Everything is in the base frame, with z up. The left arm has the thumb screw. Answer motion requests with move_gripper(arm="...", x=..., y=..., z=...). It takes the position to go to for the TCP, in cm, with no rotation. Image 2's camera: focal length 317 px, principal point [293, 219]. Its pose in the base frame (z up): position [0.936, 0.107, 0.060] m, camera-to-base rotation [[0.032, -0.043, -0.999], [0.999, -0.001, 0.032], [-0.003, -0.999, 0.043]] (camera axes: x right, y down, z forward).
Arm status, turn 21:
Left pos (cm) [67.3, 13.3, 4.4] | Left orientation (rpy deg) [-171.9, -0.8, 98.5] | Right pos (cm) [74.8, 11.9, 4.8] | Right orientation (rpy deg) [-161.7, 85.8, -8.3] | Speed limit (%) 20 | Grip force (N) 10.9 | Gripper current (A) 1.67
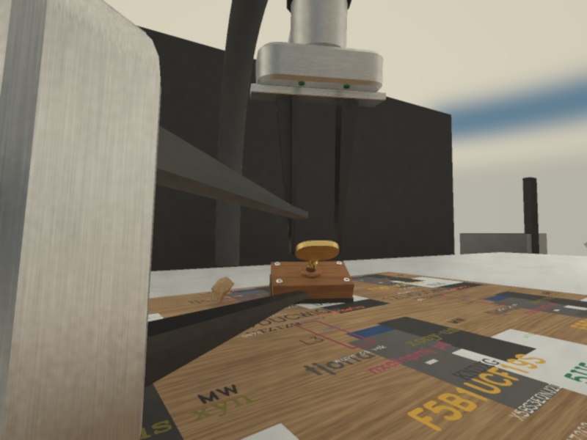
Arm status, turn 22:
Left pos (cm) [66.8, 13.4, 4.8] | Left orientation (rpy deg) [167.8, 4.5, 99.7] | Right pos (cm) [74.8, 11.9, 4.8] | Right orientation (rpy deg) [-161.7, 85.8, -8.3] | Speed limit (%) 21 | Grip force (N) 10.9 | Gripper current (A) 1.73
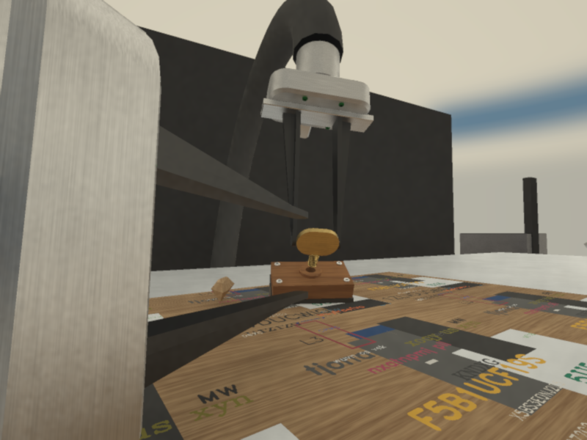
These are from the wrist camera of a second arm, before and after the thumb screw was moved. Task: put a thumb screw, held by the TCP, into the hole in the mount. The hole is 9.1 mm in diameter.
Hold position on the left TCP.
move_gripper(arm="left", x=66.8, y=13.4, z=4.8)

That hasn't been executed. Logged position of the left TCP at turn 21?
[67.3, 13.3, 4.4]

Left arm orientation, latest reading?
[167.8, 4.5, 99.7]
